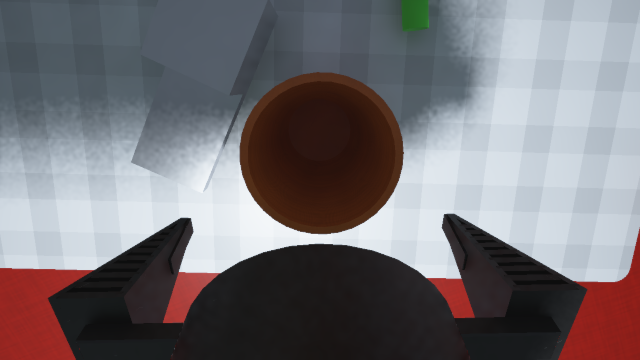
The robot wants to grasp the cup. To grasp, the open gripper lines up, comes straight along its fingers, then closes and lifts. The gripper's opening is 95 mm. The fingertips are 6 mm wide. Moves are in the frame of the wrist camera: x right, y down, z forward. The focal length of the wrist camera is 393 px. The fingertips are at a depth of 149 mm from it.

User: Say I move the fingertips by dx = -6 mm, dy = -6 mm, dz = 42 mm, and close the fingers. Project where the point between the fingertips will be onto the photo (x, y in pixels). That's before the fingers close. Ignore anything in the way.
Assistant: [306, 200]

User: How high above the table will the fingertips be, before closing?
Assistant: 86 mm

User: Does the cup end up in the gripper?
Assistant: No
